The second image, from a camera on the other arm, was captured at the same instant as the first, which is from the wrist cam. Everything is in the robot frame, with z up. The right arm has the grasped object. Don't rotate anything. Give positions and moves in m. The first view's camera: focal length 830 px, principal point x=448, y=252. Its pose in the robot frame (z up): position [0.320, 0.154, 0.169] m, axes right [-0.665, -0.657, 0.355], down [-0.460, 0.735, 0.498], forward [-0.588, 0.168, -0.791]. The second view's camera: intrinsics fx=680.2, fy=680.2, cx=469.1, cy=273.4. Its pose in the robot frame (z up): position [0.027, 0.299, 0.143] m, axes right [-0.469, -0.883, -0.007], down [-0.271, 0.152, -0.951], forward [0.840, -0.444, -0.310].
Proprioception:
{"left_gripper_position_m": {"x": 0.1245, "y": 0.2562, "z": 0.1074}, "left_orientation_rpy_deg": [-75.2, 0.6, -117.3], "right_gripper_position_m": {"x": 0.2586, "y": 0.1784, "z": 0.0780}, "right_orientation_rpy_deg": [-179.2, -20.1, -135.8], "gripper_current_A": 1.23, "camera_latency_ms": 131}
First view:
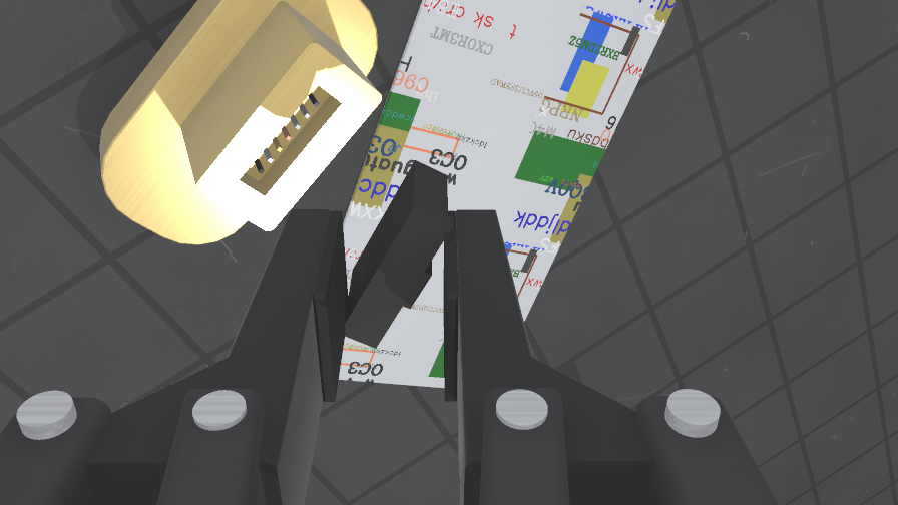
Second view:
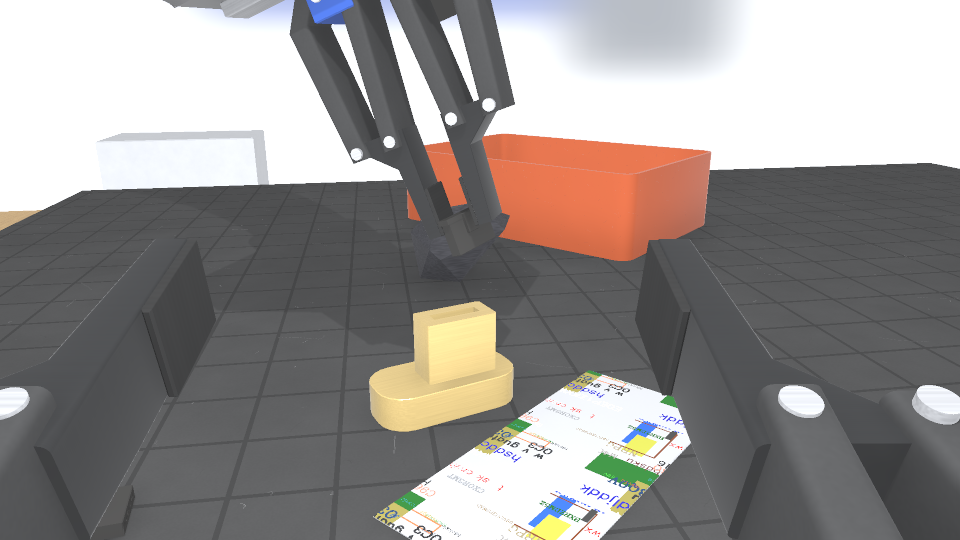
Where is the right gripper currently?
{"x": 0.2586, "y": 0.1784, "z": 0.0780}
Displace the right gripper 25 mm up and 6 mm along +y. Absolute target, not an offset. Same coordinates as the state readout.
{"x": 0.2586, "y": 0.1844, "z": 0.1030}
